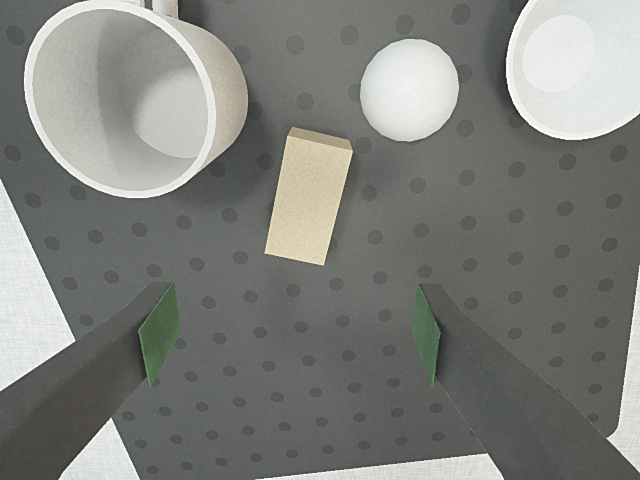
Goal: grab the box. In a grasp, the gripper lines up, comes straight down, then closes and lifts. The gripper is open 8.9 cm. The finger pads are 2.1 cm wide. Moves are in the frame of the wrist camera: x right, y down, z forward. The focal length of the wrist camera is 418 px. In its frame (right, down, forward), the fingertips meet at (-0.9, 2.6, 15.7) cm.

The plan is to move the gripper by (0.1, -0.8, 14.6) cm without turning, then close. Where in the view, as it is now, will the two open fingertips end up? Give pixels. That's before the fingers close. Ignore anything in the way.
(247, 263) and (370, 263)

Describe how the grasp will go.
The fingers miss it, and close on air.
